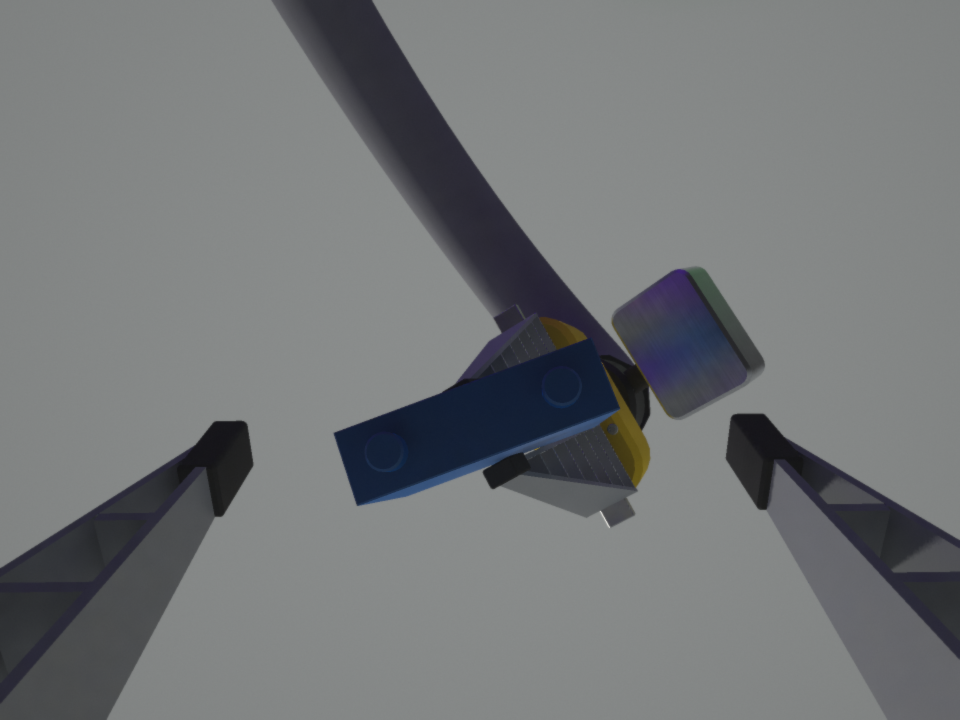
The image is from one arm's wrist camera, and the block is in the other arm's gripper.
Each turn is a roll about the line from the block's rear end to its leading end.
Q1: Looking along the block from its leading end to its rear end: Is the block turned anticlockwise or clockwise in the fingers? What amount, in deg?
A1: clockwise, 8°

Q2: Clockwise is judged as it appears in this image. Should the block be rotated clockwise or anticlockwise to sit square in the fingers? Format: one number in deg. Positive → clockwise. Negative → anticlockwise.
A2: -8

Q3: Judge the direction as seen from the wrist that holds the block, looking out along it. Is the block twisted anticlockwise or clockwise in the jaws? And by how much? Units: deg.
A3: anticlockwise, 8°

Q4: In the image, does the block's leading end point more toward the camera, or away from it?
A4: toward
